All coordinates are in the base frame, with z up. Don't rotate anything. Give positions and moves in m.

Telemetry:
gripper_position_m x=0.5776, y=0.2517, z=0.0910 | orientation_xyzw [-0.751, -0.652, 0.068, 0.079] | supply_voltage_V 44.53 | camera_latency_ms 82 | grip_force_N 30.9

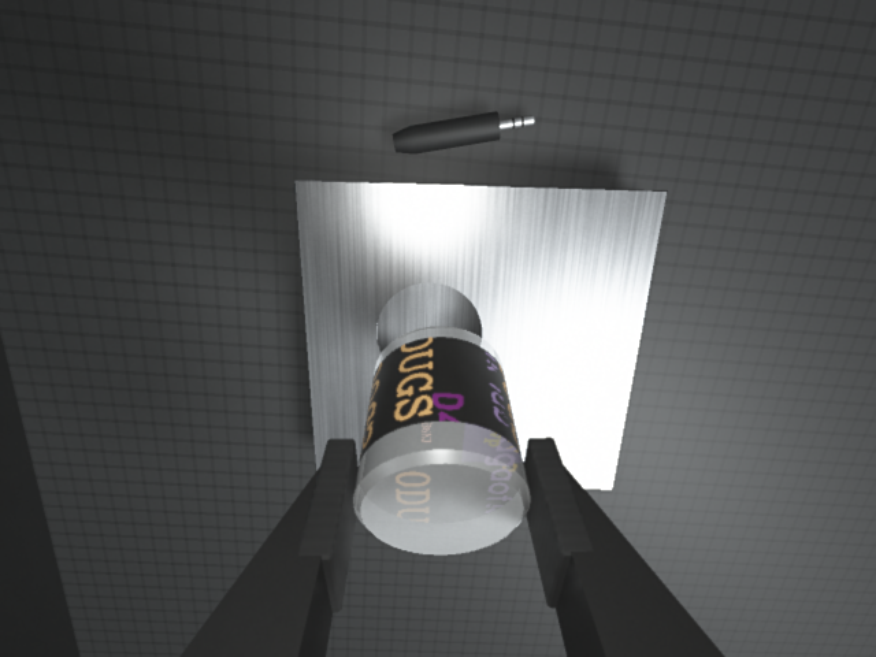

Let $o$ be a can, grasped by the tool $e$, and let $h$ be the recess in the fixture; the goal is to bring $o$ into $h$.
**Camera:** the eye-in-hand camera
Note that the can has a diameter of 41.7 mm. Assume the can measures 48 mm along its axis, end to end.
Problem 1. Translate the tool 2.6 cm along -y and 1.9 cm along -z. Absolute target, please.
x=0.5776, y=0.2257, z=0.0720
